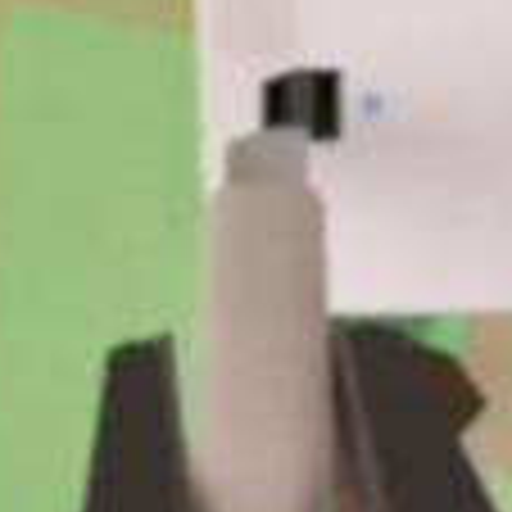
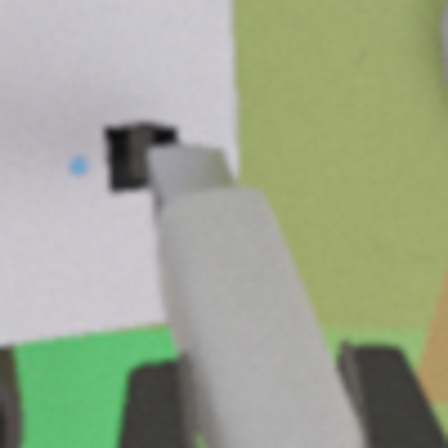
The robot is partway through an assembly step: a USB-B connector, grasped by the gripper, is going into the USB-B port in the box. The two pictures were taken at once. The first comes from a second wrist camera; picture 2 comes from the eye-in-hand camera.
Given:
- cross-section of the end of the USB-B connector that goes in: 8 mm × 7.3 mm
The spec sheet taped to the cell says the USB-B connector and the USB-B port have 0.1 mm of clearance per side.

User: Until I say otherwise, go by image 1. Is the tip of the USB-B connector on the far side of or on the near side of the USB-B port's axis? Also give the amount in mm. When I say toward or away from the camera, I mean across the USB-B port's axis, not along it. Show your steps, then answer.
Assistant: Image 1: tip at (266, 165), USB-B port at (300, 106)
Image 2: tip at (187, 177), USB-B port at (143, 156)
Let g be the gap along the axis, d the offset away from image 1's camera, and s the offset to the right in image 1
s ≈ -3.3 mm
In image 1 it looks 5.2 mm out along the axis: 0.54 g + 0.84 d + 0.02 s = 5.2
In image 2 it looks 3.0 mm out along the axis: 0.56 g - 0.82 d - 0.11 s = 3.0
Solving: g = 7.2 mm, d = 1.7 mm
Answer: 1.7 mm to the far side
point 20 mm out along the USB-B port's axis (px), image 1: (307, 234)
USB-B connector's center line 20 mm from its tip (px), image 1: (264, 302)
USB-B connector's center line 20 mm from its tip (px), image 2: (231, 303)
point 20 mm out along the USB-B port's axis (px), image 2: (176, 276)
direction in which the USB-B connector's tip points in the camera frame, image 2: [-0.12, -0.60, 0.79]
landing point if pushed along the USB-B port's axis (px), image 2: (175, 138)
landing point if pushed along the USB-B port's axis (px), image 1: (265, 122)
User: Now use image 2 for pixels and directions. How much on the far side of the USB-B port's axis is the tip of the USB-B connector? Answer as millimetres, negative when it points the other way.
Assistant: -1.1
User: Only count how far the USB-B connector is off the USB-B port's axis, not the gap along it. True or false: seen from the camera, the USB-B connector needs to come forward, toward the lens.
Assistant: False
